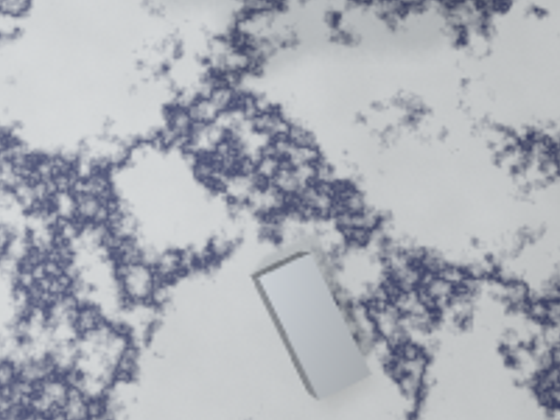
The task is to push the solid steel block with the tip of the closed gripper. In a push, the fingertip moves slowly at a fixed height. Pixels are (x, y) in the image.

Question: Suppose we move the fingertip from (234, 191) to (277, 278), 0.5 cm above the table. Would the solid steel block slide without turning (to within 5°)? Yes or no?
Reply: Yes
